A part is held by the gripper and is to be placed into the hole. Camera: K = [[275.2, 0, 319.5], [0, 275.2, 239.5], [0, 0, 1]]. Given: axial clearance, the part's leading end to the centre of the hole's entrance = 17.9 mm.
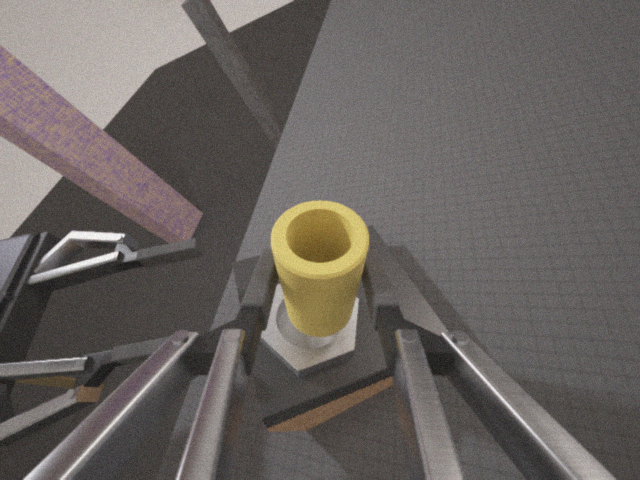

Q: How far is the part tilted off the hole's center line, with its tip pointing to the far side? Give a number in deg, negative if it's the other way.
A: 6
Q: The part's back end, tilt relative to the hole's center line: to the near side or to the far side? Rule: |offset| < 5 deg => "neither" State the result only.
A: near side
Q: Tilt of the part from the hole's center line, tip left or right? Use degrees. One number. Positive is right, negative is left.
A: 0
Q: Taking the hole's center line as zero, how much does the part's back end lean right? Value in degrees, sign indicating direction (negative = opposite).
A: 0
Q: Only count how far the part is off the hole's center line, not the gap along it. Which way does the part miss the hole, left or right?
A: right
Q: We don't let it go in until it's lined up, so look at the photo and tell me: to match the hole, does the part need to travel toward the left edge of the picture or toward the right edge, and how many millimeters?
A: Toward the left edge, 6.3 mm
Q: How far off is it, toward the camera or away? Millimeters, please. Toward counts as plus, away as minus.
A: +2.6 mm
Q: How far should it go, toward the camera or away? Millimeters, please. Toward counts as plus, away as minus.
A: -2.6 mm
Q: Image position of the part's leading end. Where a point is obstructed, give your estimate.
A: [320, 303]
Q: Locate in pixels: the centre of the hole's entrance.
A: [310, 314]
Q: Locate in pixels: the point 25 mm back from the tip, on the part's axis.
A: [320, 283]
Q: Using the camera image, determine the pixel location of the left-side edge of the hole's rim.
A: [276, 316]
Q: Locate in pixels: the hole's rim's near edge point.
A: [310, 348]
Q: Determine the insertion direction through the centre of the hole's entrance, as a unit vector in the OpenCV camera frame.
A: [0.00, 0.69, 0.73]
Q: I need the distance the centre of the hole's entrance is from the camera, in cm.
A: 18.4 cm
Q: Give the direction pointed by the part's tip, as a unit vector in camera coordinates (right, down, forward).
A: [0.00, 0.60, 0.80]
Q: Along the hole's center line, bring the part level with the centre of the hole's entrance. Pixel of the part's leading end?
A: [320, 318]
